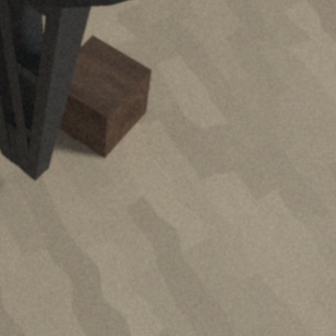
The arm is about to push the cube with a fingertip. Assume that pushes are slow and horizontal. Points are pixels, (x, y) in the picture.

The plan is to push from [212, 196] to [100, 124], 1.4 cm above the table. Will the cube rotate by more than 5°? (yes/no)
yes
